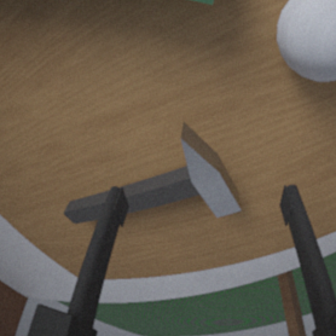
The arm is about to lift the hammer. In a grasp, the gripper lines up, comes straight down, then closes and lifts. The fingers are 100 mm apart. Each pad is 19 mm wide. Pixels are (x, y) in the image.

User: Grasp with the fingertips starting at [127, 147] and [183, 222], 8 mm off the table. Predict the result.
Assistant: It's held firmly, and lifts cleanly.
